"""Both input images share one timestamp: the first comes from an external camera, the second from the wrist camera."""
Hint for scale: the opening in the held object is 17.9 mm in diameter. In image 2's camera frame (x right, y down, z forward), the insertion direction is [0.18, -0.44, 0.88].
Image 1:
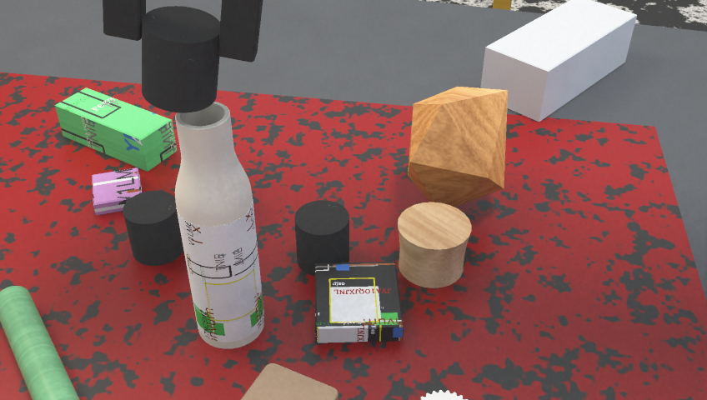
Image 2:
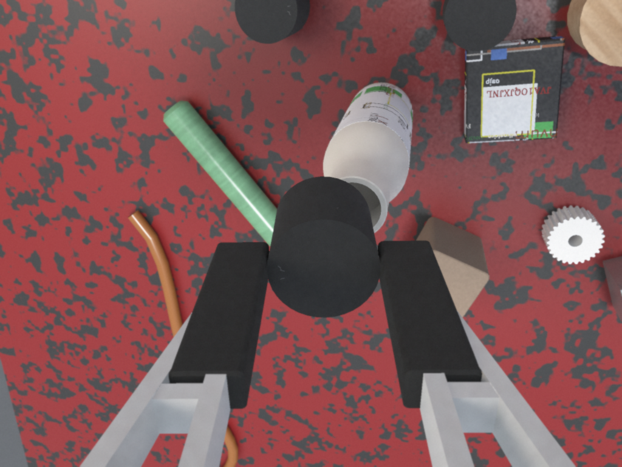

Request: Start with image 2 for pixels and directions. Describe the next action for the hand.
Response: Swing the held object's tail end 10 deg to the left and 3 deg away from the viewer, pivoting on its leading end. Shift the held object 6 mm to the right and 2 mm toward the viewer. Then push it straight on.
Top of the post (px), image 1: [202, 114]
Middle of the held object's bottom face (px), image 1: [179, 93]
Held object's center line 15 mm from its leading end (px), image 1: [181, 50]
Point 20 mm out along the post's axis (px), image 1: [194, 57]
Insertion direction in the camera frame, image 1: [0.00, 0.79, 0.61]
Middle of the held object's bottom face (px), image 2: [323, 220]
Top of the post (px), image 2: [352, 208]
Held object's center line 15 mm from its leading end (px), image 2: [323, 250]
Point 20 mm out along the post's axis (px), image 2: [342, 245]
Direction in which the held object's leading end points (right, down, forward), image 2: [0.01, -0.44, 0.90]
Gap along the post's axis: 8 mm
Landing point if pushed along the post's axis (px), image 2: [328, 207]
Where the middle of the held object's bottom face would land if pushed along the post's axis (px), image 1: [182, 113]
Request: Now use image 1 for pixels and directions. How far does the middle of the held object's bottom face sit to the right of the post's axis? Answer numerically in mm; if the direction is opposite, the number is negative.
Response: -6
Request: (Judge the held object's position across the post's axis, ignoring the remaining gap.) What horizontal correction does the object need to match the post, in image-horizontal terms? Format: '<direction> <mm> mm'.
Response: right 6 mm
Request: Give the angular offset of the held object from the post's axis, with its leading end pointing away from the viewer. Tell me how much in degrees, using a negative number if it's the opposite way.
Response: 3
